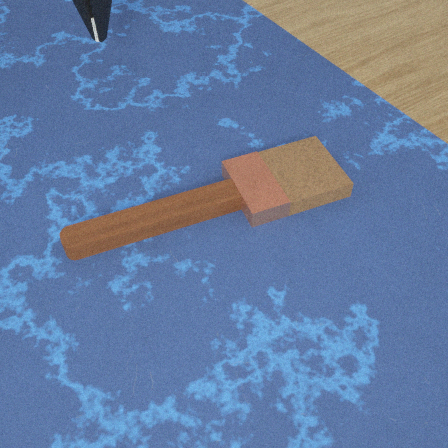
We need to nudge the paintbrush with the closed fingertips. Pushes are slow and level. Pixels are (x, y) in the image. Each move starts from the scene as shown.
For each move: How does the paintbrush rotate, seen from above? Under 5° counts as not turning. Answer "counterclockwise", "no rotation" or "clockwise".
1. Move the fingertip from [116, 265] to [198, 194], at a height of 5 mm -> clockwise
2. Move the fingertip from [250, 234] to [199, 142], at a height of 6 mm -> clockwise
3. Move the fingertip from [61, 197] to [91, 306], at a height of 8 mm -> counterclockwise
